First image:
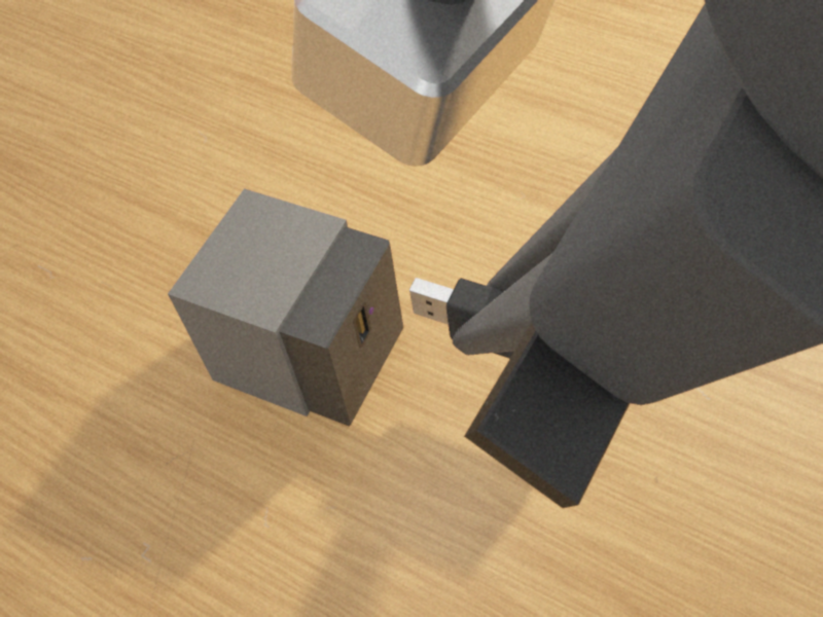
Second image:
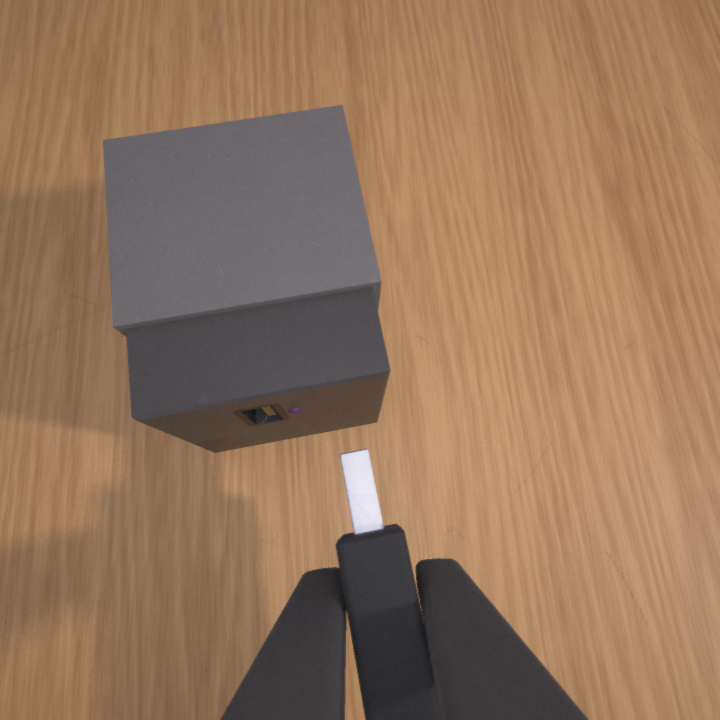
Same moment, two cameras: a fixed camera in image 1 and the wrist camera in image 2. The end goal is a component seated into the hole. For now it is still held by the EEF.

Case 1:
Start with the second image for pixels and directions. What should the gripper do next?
Roll the component 2 degrees clockwise, as seen from its back end. Move the component 13.8 mm left and 1.4 mm to the far side. Then slide it straight in.
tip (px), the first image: [414, 295]
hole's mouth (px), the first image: [362, 325]
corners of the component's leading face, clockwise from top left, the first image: [415, 277], [419, 301], [413, 313], [408, 290]
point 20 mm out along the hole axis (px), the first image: [429, 348]
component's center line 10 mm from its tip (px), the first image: [447, 306]
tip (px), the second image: [355, 454]
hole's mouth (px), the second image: [263, 415]
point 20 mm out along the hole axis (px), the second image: [280, 540]
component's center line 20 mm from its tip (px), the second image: [380, 585]
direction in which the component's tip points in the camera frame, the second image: [-0.19, -0.94, 0.28]
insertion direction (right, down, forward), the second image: [-0.19, -0.94, 0.28]
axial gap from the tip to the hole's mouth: 9.2 mm
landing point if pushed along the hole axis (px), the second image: [344, 399]
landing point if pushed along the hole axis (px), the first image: [384, 286]

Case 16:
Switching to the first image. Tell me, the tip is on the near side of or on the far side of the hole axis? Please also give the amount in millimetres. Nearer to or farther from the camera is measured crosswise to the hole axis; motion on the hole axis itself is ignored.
6.5 mm to the far side

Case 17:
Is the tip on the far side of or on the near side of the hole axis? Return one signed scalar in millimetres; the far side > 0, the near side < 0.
6.5
